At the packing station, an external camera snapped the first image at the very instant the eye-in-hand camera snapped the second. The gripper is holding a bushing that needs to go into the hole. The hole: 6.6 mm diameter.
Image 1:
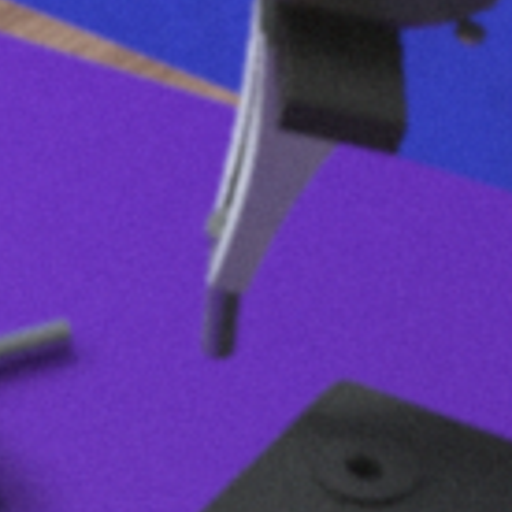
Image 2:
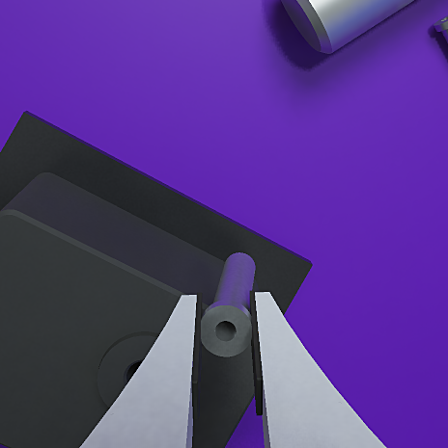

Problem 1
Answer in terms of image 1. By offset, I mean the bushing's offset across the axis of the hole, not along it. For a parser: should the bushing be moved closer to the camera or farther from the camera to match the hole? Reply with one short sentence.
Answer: It should be moved closer to the camera.
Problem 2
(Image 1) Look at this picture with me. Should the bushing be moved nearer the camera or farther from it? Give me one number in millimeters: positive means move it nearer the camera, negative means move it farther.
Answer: +17.7 mm
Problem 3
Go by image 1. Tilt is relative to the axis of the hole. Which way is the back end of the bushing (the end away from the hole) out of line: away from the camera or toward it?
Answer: Toward it
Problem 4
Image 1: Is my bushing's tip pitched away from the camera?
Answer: Yes.
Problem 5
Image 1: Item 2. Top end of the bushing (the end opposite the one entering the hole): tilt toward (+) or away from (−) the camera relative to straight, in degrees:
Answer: 10°
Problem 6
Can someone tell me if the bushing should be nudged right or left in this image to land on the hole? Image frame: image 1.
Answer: It should be nudged right.
